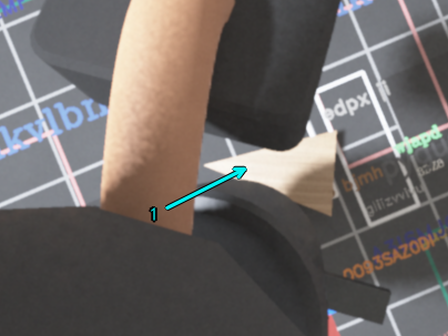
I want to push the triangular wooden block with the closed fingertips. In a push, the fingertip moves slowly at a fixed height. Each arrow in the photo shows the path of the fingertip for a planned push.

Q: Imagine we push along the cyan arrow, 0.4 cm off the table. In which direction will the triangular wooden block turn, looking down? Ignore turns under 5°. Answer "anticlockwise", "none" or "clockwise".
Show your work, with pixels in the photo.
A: The push goes from [167, 207] to [244, 169].
In the photo, it goes mostly right.
The center of mass is at [290, 170].
The push's line passes above the center of mass.
Pushing right, above the center of mass, turns it clockwise.
Answer: clockwise
